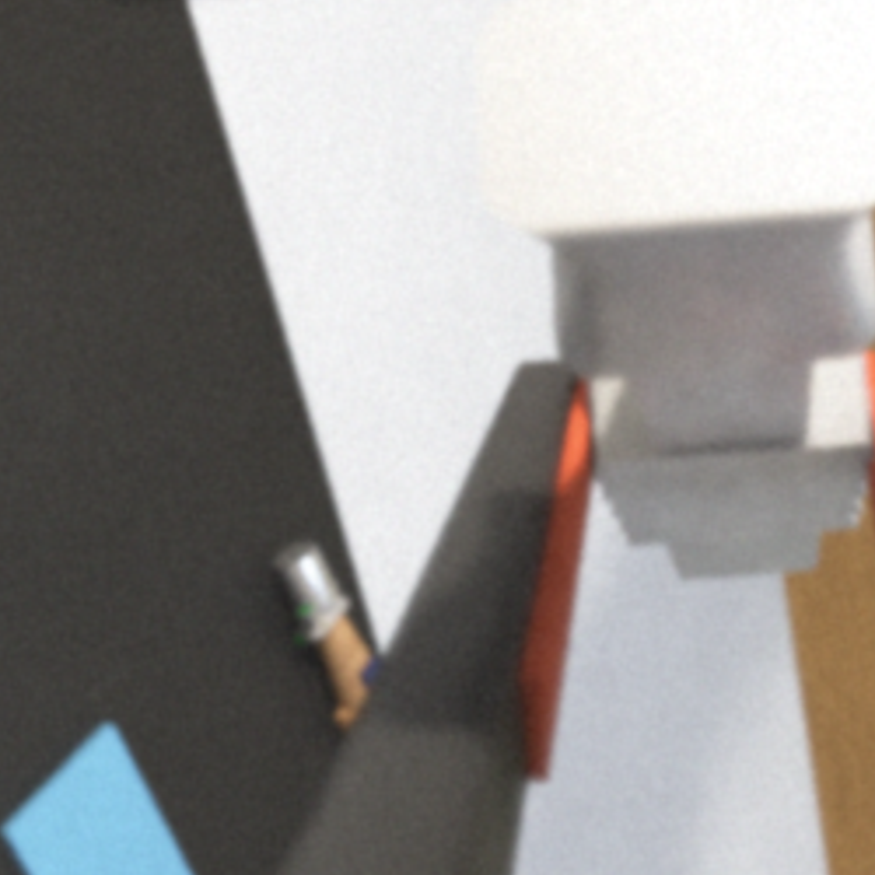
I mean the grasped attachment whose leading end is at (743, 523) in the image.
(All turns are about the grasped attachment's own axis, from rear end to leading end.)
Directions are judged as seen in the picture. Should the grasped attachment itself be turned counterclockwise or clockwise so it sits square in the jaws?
clockwise

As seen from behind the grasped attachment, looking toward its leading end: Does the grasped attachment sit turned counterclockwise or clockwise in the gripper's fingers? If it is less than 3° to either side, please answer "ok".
counterclockwise

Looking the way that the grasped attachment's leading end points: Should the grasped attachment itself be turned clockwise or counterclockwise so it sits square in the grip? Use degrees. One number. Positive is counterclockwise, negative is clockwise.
-4

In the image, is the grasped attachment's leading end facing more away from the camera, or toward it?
away
